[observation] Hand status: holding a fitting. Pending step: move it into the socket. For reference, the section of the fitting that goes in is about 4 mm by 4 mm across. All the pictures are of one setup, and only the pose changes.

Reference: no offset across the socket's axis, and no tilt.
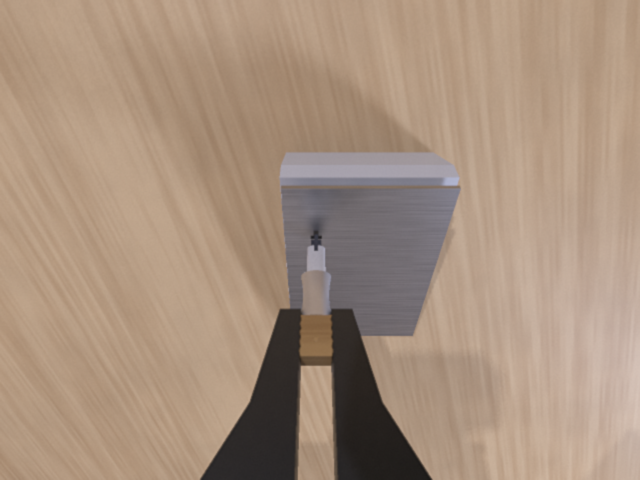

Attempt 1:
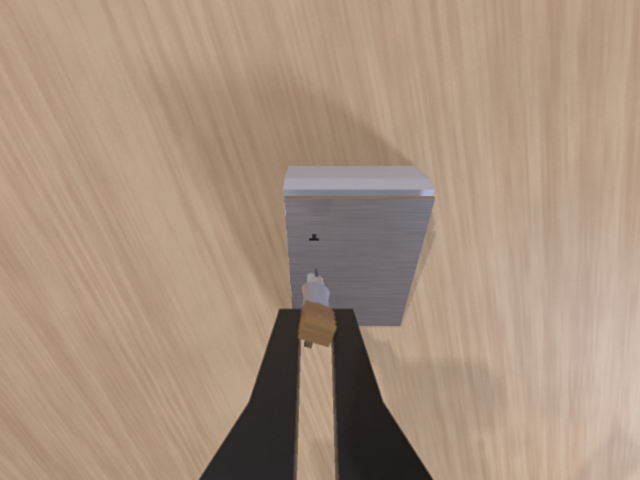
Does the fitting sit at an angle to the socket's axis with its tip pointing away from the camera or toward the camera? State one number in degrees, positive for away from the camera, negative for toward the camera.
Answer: 29.2

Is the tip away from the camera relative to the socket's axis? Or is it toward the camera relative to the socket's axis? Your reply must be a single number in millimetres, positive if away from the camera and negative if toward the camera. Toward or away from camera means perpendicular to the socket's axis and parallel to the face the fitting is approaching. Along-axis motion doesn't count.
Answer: -1.2

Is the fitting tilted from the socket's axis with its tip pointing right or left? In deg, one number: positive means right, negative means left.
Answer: -0.8

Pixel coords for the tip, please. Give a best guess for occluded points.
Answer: (314, 273)

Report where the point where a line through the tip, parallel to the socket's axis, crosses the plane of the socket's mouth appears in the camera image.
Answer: (315, 235)

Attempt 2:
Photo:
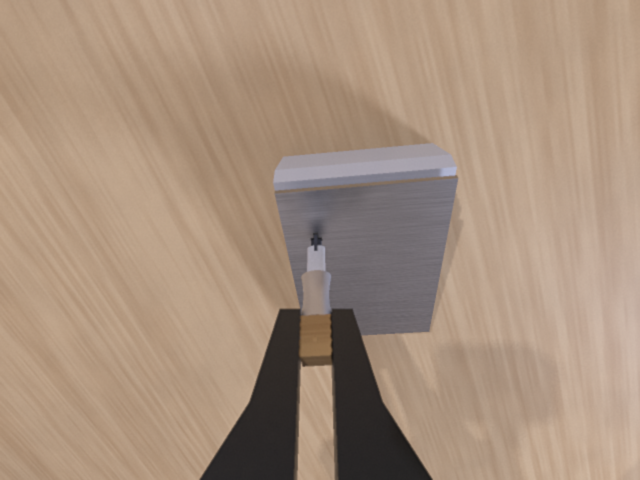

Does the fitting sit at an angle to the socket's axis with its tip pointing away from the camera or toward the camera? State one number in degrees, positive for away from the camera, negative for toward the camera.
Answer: 0.0

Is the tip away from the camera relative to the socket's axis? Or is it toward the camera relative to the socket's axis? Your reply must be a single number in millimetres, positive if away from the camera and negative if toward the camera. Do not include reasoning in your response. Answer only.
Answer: 0.0

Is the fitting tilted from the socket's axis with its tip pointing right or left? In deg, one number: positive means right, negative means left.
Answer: 0.0

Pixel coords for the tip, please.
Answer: (316, 238)

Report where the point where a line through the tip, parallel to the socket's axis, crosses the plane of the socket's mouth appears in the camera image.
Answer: (316, 237)

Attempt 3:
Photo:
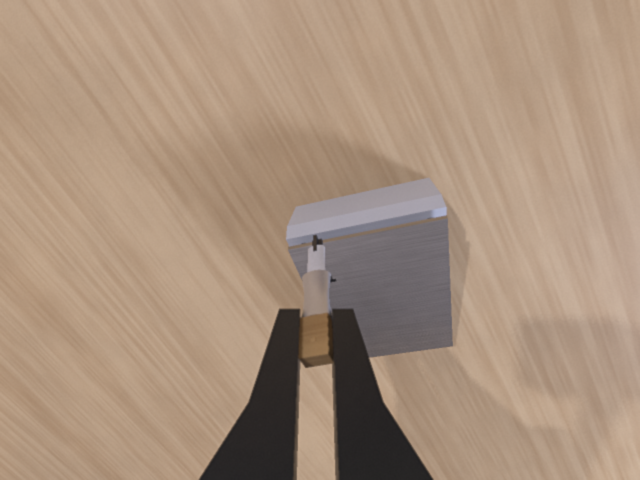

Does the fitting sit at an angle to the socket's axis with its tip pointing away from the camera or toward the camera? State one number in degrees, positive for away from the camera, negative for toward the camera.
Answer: 0.0

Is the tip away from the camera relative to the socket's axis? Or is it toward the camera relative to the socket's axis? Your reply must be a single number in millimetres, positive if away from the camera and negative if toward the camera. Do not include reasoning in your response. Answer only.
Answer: -26.2

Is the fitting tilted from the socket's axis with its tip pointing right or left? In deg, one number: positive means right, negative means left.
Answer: 0.1

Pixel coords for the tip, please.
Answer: (316, 238)

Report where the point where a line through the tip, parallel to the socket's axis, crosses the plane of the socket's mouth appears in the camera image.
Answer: (316, 235)
